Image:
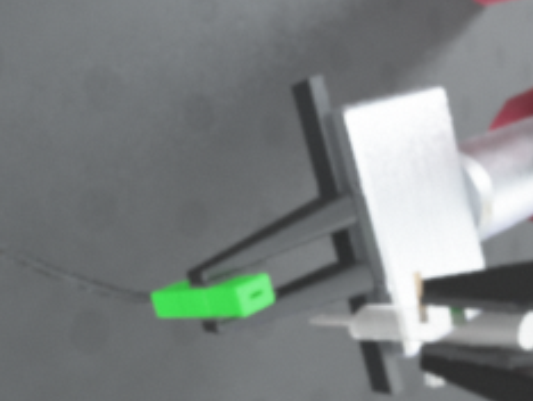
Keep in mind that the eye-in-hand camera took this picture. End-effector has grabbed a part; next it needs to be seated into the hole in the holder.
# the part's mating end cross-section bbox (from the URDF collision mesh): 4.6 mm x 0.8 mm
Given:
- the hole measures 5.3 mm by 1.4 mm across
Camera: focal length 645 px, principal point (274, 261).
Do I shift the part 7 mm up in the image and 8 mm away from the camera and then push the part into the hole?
No. Swing the part's rear end 3° up in the image and 4° toward the camera, pivoting on its leading end. Roll it 3° counterclockwise, as seen from its rear end. Then make that move, and guide it straight in.
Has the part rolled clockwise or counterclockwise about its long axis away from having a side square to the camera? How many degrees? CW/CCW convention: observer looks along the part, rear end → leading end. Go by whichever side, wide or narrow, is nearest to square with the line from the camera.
Unclear from this view: somewhere between 6° counterclockwise and 48° counterclockwise. I'd look again from closer, or from another side.
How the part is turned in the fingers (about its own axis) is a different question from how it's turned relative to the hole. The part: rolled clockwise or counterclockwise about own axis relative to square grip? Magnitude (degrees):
Unclear from this view: somewhere between 21° clockwise and 21° counterclockwise. I'd look again from closer, or from another side.
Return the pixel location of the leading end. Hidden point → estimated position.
(315, 319)
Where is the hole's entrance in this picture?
(256, 294)
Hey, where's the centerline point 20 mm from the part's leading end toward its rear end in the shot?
(389, 322)
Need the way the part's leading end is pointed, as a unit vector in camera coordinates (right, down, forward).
[-0.74, 0.03, 0.67]
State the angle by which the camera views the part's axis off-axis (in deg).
51°
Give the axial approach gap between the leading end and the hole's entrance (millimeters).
29 mm
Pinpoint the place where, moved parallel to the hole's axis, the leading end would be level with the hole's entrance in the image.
(234, 320)
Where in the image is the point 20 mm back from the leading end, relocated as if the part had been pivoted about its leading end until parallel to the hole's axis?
(385, 318)
